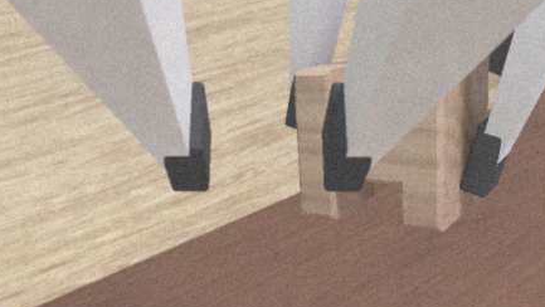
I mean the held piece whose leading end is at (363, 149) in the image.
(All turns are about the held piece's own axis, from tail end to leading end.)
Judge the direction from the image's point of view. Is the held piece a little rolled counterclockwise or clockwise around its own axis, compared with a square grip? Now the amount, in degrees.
counterclockwise, 17°
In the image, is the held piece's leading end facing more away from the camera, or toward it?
toward
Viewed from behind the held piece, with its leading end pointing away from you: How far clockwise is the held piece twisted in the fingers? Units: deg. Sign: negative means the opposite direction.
17
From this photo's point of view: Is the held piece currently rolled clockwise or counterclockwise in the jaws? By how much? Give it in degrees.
counterclockwise, 17°
